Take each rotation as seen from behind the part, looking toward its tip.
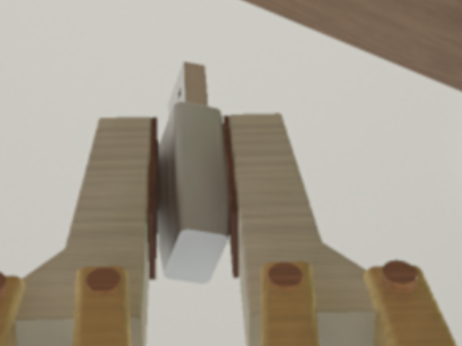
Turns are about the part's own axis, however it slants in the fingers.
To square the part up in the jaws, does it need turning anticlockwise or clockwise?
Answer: Anticlockwise
